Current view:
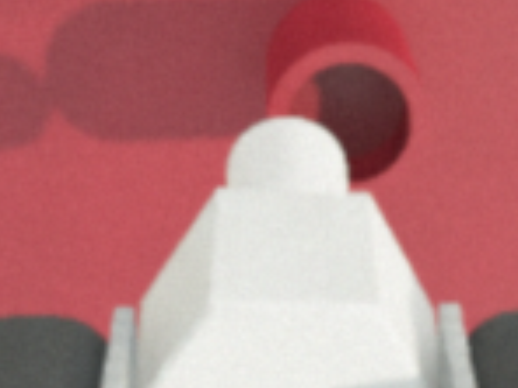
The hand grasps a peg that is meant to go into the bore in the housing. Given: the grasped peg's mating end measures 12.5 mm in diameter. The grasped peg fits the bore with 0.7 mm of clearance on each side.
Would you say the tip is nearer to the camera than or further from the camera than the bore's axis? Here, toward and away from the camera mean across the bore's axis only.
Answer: further
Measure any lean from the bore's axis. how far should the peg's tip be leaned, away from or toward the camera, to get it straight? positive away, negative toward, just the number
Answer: +7°
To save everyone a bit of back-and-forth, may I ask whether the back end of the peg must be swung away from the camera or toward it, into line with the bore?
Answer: Toward
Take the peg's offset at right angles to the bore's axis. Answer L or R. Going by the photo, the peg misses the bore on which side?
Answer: L
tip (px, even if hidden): (286, 167)
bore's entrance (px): (349, 123)
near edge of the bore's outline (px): (342, 62)
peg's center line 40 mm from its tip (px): (288, 357)
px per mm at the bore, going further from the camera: 8.8
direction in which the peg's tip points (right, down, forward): [-0.03, -0.50, 0.87]
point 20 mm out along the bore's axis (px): (359, 177)
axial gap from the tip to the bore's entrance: 6 mm
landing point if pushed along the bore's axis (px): (285, 151)
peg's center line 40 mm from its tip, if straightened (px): (293, 303)
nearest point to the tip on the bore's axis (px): (351, 139)
